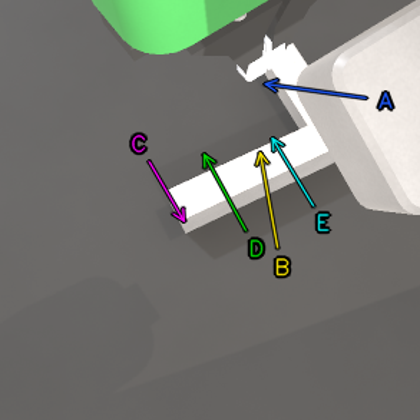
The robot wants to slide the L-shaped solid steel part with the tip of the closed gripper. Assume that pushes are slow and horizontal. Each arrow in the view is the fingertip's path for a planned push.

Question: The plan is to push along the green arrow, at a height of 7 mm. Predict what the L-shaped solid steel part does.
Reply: It slides, and turns clockwise by about 35° (seen from above).
